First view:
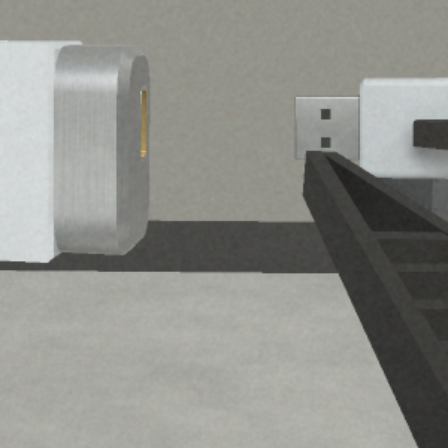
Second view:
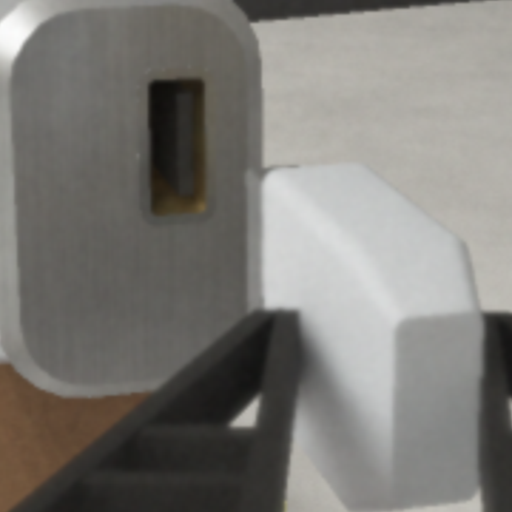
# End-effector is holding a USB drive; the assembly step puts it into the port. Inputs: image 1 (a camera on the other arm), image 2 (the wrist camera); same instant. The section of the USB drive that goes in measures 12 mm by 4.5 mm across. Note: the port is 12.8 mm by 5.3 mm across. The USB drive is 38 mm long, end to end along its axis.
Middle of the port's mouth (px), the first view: [143, 123]
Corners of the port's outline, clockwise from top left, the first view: [141, 90], [146, 89], [145, 154], [141, 157]
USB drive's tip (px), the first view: [295, 127]
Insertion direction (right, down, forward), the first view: [-0.97, -0.02, 0.24]
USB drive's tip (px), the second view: [274, 240]
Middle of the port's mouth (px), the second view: [177, 147]
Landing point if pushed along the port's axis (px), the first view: [144, 124]
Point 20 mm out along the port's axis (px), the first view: [247, 125]
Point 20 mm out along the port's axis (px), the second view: [232, 206]
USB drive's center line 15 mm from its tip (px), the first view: [377, 127]

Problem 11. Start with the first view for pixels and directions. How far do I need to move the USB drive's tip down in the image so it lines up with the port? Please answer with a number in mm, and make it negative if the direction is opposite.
-0.2

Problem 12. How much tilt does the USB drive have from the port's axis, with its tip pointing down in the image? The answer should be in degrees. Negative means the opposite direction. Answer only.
1.0

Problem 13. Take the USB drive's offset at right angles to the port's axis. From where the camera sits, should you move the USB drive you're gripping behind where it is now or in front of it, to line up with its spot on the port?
In front

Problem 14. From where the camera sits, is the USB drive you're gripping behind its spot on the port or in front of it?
Behind
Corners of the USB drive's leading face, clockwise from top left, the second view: [245, 167], [301, 163], [302, 310], [247, 315]
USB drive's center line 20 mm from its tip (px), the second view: [348, 318]
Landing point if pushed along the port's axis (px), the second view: [189, 149]

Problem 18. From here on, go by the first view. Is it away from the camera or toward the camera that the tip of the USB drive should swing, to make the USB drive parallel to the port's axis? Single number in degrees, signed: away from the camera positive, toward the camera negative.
-0.8
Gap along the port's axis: 29.0 mm
